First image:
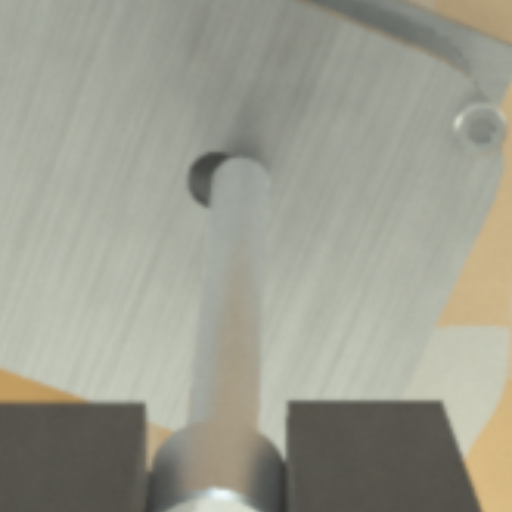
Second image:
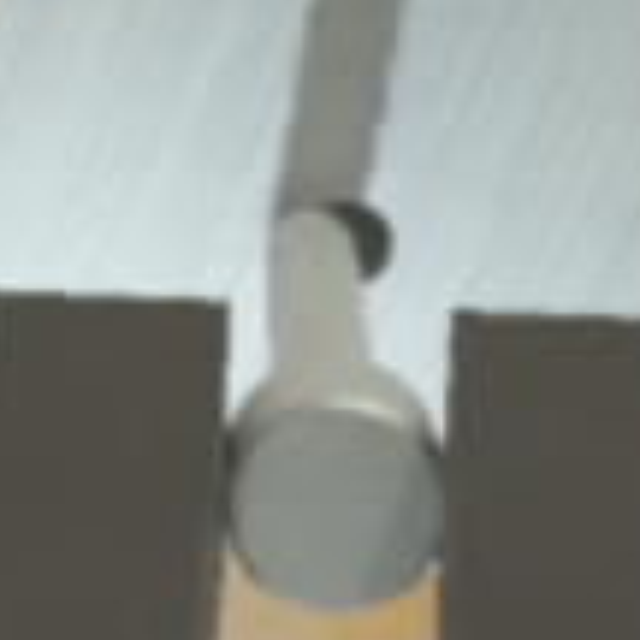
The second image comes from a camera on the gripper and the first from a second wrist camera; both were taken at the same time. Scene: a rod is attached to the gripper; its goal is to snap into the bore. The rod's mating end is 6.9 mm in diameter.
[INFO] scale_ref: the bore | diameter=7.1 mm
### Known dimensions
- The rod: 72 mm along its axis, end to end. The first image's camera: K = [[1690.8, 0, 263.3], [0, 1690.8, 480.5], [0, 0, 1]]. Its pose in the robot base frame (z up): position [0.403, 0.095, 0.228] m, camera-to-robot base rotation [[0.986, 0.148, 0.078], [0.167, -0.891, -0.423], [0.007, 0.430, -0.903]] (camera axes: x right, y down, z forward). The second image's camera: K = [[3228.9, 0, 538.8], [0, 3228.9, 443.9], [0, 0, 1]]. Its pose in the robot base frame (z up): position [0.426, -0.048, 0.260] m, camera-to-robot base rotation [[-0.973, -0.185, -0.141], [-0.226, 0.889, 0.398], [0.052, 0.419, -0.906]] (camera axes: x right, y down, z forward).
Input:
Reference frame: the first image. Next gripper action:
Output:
Swing the rod's back end 10.3° toward the camera, pivoting on its leading end. Move the rod 2.9 mm left. Then guide it straight in.
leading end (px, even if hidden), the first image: (240, 181)
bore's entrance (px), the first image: (216, 180)
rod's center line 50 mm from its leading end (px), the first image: (223, 412)
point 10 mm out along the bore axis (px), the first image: (214, 204)
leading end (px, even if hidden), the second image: (310, 253)
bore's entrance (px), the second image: (348, 244)
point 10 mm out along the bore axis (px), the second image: (348, 293)
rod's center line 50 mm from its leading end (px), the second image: (327, 413)
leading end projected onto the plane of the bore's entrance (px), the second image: (310, 246)
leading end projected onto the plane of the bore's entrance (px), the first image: (240, 178)
